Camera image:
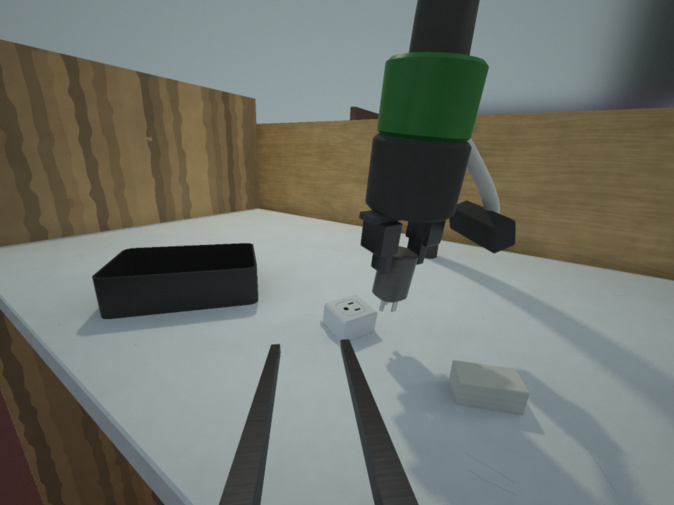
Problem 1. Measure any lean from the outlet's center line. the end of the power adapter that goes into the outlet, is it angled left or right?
left

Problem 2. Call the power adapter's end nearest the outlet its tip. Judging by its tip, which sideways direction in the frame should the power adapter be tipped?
Right

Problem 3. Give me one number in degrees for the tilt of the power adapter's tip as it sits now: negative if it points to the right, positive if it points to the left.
+2°

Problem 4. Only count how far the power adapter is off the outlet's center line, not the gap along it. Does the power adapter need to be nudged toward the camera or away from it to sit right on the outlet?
Away from it

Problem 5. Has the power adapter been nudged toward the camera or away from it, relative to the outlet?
Toward it

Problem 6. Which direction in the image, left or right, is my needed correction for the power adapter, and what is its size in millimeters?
Left, 37 mm

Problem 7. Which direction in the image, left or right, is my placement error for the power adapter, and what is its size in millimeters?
Right, 37 mm

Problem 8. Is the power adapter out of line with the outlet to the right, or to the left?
right
